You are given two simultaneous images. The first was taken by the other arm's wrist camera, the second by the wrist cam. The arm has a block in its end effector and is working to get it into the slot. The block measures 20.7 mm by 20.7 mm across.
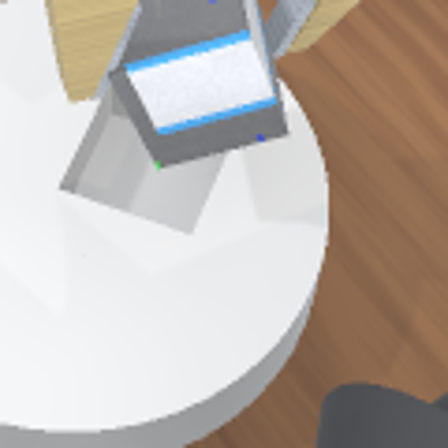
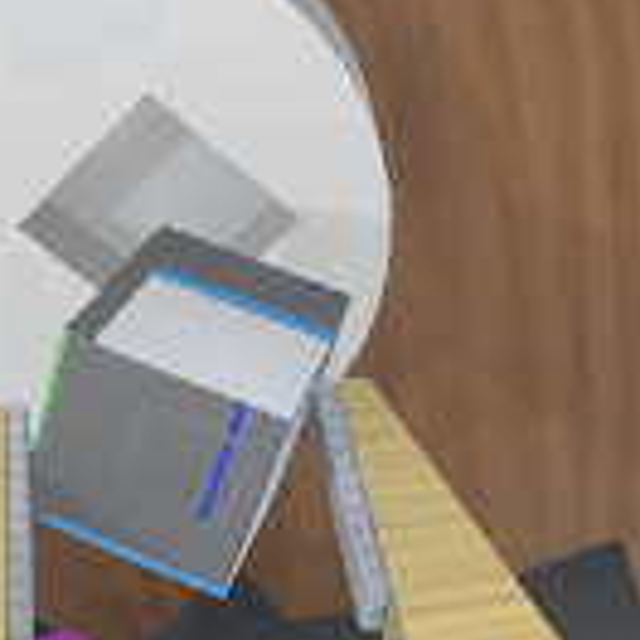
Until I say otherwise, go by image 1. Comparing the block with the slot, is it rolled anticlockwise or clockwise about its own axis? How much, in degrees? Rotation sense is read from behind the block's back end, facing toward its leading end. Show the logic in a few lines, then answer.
Across its leading end, its midline runs from [150, 116] to [279, 82]
Matched to the slot, that would run from [154, 90] to [276, 109]
So it's rolled about 28° anticlockwise
=> anticlockwise, 28°

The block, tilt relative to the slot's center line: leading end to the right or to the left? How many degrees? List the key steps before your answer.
Leading end at [214, 99]
20 mm back along its center line: [180, 25]
If it were straight, that would be at [221, 23]
The difference has a component of 41.0 px to the left
At about 6.89 px/mm, that's 41.0 / 6.89 = 6.0 mm
Its back end leans asin(6.0 / 20) = 17° that way, so its leading end points to the right
=> right, 17°

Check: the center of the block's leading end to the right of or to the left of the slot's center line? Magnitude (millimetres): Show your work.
Leading end at [214, 99], slot at [150, 155]
Gap along the axis ≈ 18.0 mm
Pushed straight in, it lands at [208, 159]
Its miss has a component of 58.1 px to the right
Scale that way ≈ 6.04 px/mm
Offset = 58.1 / 6.04 = 9.6 mm
=> right, 9.6 mm

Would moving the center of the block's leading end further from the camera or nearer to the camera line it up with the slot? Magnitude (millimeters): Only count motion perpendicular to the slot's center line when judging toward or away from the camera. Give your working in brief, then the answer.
Image 1: leading end at [214, 99], slot at [150, 155]
Image 2: leading end at [230, 342], slot at [157, 223]
Let g be the gap along the axis, d the offset away from image 1's camera, and s the offset to the right in image 1
s ≈ 9.6 mm
In image 1 it looks 9.0 mm out along the axis: 0.52 g + 0.85 d - 0.03 s = 9.0
In image 2 it looks 11.4 mm out along the axis: 0.49 g - 0.83 d + 0.26 s = 11.4
Solving: g = 18.0 mm, d = -0.1 mm
=> further, 0.1 mm

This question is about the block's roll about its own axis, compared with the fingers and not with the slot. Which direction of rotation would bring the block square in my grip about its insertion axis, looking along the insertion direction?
Counterclockwise

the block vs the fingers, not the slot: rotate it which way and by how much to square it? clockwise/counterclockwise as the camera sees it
counterclockwise, 17°
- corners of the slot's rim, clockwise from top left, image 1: [111, 79], [241, 122], [191, 235], [58, 188]
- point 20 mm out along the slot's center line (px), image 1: [152, 88]
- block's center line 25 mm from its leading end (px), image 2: [148, 466]
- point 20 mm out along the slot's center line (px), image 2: [144, 319]
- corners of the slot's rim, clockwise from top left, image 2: [147, 91], [301, 218], [166, 342], [16, 226]
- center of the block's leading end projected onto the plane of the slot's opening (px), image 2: [232, 255]

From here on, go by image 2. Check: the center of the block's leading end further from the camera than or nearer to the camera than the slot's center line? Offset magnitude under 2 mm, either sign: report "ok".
further

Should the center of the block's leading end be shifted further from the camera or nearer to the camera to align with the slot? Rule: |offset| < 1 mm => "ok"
nearer

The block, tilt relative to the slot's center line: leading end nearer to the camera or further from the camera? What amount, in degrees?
further, 6°
